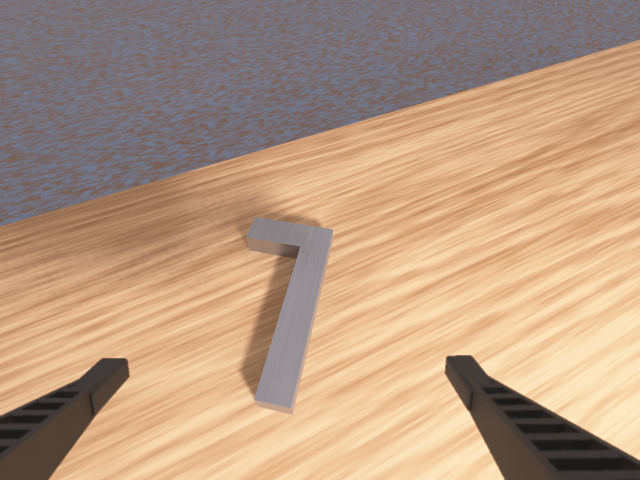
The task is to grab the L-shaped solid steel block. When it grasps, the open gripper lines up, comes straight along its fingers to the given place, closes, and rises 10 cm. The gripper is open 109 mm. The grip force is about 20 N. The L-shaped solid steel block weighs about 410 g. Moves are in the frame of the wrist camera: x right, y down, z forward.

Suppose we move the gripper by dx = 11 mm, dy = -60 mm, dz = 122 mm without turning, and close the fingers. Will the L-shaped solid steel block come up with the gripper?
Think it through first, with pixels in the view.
Open fingertips: [241, 216] and [396, 215]
Their height above the table: 30 mm
Way in: clear.
Between the pads: nothing. They close 15 mm to the side of it.
Answer: No.

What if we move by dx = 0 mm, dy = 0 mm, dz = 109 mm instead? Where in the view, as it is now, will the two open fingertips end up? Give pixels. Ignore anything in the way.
[220, 306] and [385, 305]

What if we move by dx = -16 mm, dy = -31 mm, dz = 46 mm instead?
[149, 267] and [376, 266]
